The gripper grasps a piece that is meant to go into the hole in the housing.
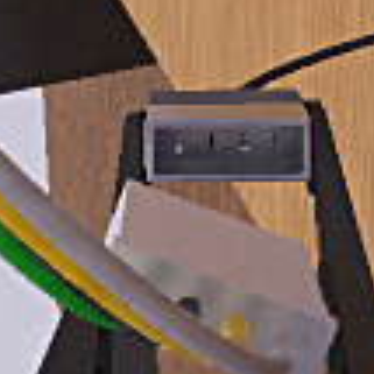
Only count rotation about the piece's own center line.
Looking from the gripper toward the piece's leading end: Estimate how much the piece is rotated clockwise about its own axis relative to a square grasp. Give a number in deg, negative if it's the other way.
22
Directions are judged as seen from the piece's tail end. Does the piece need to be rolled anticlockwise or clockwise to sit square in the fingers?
anticlockwise
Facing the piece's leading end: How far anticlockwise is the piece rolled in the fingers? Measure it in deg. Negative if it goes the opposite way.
22
